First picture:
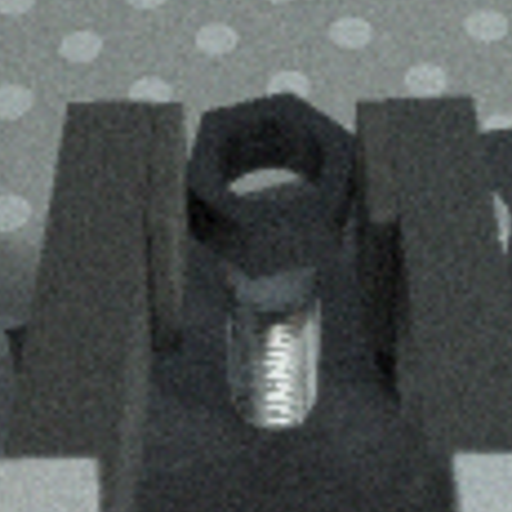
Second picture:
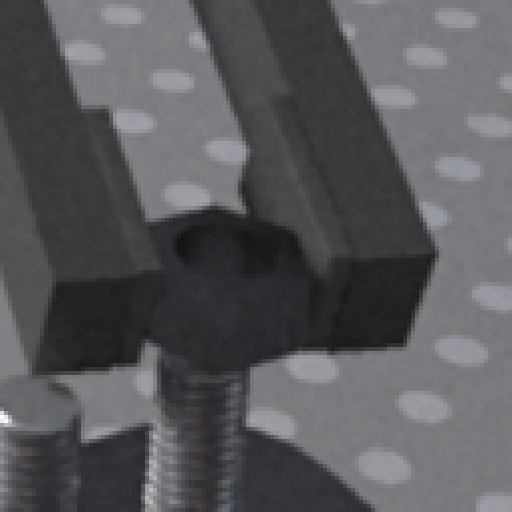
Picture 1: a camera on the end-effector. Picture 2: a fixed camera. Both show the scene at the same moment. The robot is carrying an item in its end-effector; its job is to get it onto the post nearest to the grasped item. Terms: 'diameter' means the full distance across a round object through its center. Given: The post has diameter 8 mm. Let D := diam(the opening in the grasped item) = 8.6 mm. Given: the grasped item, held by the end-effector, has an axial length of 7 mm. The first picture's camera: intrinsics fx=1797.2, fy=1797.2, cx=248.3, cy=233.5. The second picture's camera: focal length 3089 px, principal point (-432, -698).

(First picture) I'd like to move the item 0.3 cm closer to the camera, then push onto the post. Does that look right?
Yes. It's already straight, so go ahead.
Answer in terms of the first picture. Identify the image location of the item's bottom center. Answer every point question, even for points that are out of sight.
(271, 210)
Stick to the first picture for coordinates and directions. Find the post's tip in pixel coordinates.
(272, 269)
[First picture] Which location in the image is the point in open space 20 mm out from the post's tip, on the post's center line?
(270, 116)
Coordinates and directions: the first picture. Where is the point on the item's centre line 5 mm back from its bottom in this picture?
(270, 173)
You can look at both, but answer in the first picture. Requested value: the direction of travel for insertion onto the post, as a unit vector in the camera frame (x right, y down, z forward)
[0.02, 0.59, 0.81]
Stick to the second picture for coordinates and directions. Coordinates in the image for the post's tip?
(204, 349)
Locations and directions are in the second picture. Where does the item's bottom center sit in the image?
(220, 324)
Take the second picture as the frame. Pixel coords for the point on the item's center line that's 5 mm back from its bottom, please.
(224, 270)
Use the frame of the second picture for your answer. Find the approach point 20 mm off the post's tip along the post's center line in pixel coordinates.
(220, 136)
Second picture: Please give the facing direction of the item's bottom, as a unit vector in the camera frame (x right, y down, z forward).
[-0.01, 0.97, 0.26]
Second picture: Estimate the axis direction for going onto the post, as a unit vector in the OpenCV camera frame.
[-0.01, 0.97, 0.26]
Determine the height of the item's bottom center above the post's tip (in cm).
0.4 cm
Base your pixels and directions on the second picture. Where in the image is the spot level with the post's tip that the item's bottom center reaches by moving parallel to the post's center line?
(217, 369)
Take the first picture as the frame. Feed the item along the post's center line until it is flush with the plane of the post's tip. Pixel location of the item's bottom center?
(271, 241)
